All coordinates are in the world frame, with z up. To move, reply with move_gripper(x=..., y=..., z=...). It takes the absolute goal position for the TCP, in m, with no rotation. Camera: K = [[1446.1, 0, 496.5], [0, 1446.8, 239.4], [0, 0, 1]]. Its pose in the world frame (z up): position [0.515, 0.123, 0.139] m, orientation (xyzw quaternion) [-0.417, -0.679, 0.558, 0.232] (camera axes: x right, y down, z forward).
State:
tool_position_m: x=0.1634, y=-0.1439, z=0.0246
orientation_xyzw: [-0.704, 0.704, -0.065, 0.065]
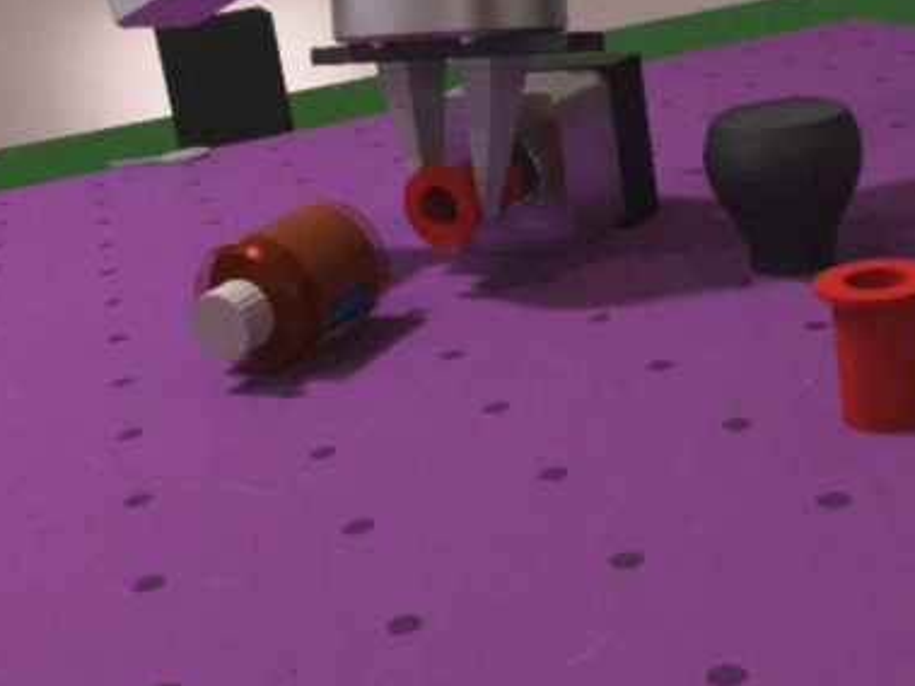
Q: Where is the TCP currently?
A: x=0.1634, y=-0.1439, z=0.0246
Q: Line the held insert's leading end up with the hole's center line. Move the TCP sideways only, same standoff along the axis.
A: move_gripper(x=0.1634, y=-0.1439, z=0.0246)
